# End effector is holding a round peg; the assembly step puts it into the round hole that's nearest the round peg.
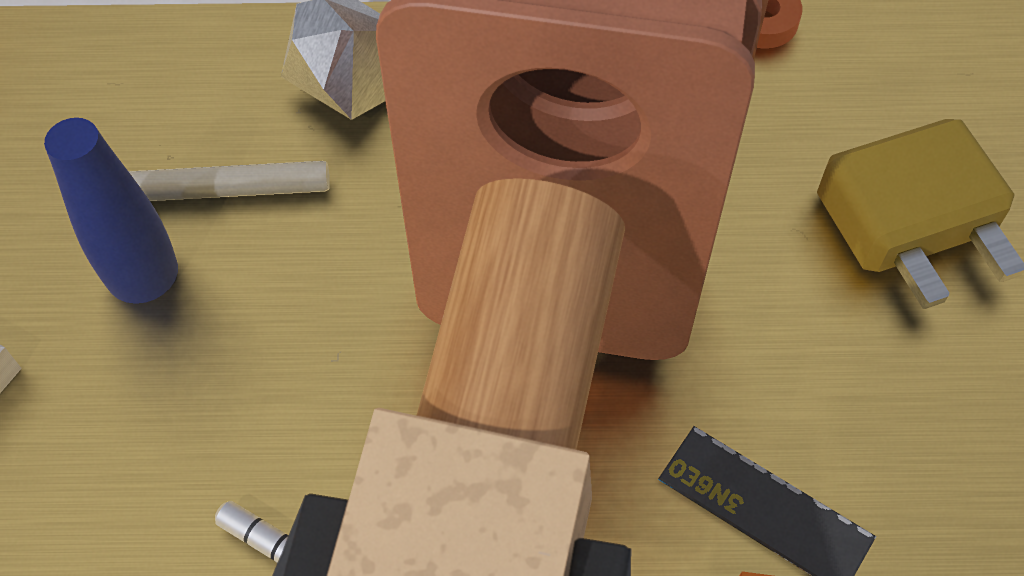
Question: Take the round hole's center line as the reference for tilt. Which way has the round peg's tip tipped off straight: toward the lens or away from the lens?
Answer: Toward the lens, by 11°.
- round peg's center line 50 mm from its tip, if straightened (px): [498, 472]

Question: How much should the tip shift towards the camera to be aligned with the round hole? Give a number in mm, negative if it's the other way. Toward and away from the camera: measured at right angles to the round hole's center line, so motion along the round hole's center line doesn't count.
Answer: 3.1

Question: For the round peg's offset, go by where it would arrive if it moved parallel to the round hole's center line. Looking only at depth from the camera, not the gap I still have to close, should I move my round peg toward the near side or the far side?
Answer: Toward the near side.
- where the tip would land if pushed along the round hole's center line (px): [565, 138]
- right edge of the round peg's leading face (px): [624, 232]
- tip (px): [549, 214]
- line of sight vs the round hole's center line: 52°
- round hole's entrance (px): [562, 127]

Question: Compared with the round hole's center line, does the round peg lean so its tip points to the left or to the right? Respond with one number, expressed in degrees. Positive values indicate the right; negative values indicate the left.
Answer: 2

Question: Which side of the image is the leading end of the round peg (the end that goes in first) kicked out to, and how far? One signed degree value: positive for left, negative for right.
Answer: -2°
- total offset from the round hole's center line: 3.2 mm
